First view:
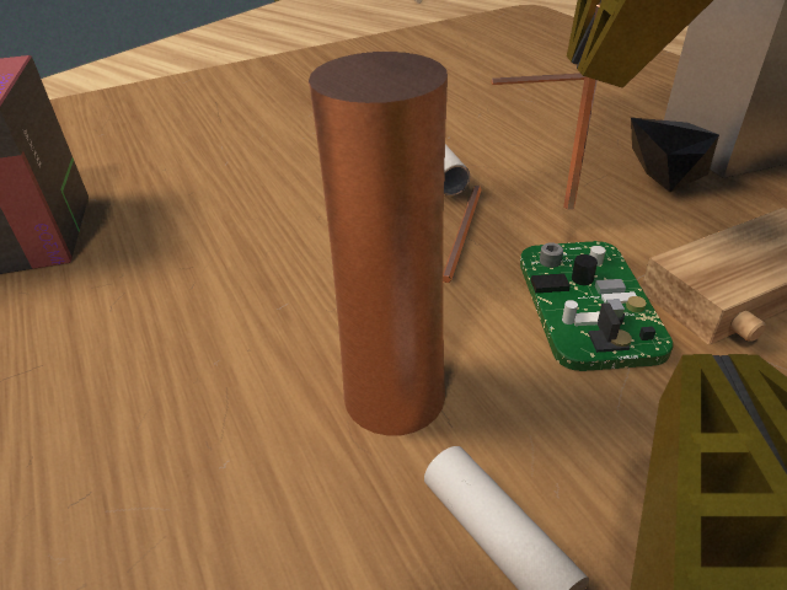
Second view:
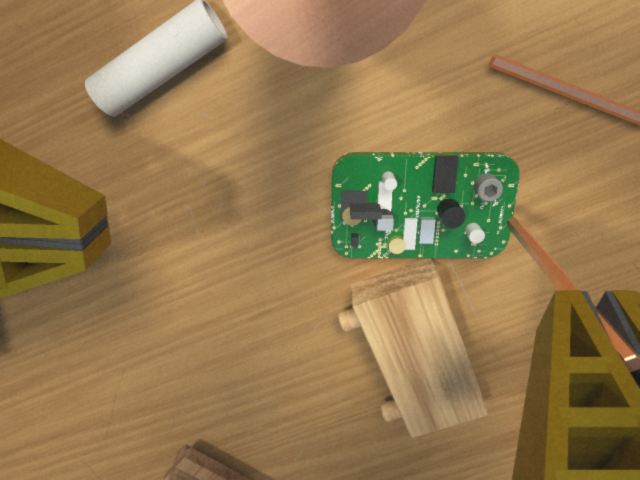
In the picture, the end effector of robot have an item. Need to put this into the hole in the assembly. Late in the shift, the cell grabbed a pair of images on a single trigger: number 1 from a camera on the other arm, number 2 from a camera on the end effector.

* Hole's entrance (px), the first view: [552, 248]
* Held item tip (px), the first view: [569, 207]
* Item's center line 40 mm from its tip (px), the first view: [589, 86]
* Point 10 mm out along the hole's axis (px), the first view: [556, 223]
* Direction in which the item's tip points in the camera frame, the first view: [0.04, 0.76, 0.65]
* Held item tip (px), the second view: [512, 222]
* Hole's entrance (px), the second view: [490, 190]
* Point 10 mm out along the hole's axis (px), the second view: [501, 202]
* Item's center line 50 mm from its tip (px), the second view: [599, 325]
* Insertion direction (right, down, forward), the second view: [0.00, -0.42, 0.91]
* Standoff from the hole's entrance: 14 mm
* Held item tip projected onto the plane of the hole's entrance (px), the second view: [496, 203]
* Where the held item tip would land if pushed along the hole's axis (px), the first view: [562, 243]

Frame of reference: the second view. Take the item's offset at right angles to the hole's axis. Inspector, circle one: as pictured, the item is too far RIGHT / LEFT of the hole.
Right

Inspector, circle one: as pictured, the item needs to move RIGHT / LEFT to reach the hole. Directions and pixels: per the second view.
Left

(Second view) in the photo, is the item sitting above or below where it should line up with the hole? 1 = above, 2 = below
2

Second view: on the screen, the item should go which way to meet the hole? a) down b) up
b

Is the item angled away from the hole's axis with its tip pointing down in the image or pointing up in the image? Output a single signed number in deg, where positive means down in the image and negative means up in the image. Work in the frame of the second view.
0
